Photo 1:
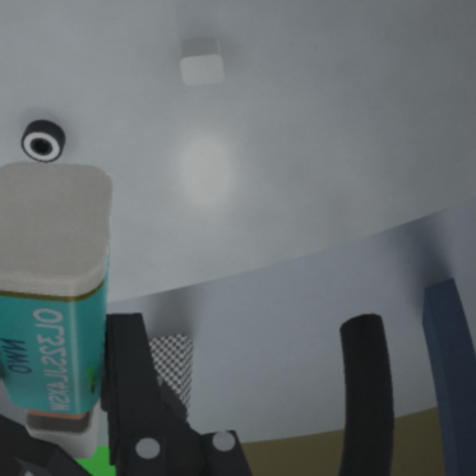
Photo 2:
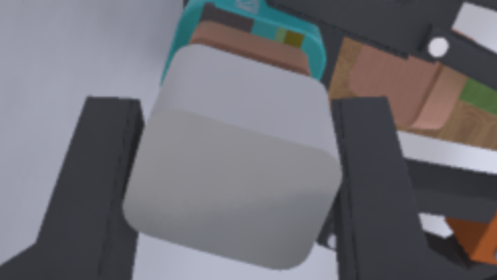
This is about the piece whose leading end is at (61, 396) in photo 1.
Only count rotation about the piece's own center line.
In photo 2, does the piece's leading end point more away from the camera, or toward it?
away

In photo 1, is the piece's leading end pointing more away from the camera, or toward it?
toward

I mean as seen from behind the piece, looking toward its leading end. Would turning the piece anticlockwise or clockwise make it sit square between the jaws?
anticlockwise
